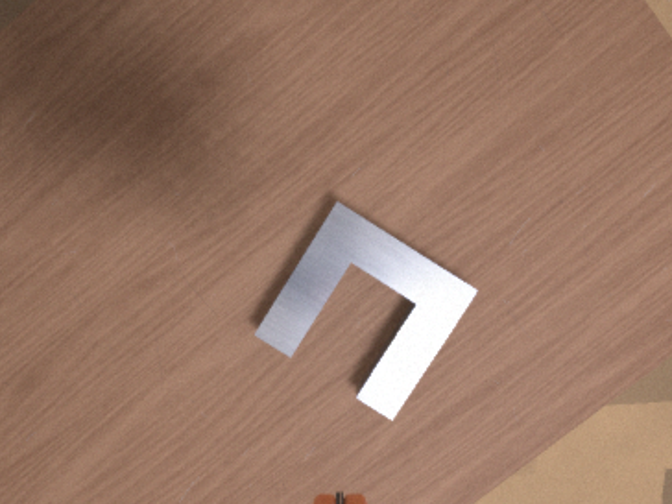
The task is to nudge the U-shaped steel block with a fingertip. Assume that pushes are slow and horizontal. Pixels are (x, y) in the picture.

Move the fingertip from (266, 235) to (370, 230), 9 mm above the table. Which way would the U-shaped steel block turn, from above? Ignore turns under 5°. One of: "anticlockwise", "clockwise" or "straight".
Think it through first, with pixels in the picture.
In the picture, it goes mostly right.
The center of mass is at (370, 301).
The push's line passes above the center of mass.
Pushing right, above the center of mass, turns it clockwise.
Answer: clockwise
